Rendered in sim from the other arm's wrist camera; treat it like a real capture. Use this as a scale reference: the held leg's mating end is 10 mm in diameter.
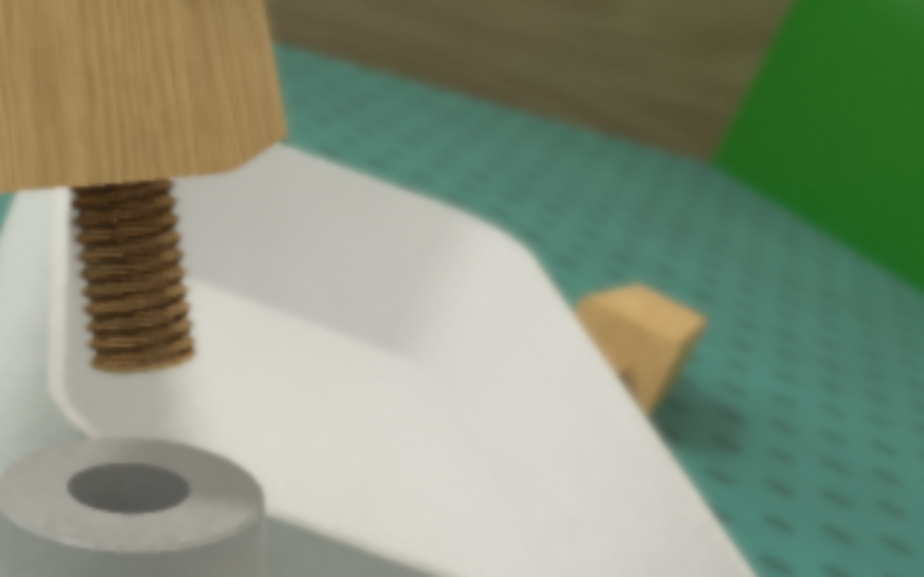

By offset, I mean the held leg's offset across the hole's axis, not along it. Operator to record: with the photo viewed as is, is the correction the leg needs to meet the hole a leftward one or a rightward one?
Leftward

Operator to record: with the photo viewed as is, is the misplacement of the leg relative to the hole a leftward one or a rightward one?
Rightward

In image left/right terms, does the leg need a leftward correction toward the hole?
Yes

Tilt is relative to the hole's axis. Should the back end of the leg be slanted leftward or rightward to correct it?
It should be slanted rightward.

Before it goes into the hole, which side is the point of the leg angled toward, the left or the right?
It's angled toward the right.

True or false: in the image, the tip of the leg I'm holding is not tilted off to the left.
True

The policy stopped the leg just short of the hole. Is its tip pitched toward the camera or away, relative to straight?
Its tip is pitched toward the camera.

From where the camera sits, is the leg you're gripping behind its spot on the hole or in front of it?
Behind

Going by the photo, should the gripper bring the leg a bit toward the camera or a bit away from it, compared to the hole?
A bit toward the camera, 2 mm.

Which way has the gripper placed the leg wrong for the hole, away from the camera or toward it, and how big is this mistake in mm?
Away from the camera, 2 mm.
